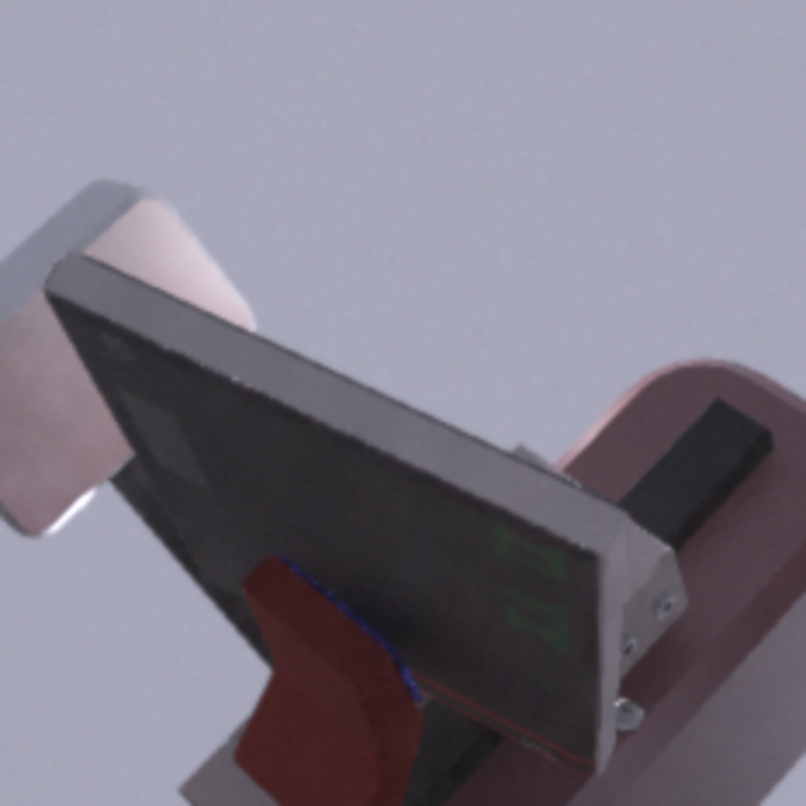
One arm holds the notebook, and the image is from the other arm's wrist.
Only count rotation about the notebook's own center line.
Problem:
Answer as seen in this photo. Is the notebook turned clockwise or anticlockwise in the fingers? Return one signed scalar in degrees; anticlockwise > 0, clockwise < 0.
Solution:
15

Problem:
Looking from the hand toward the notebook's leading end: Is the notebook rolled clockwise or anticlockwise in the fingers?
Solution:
clockwise
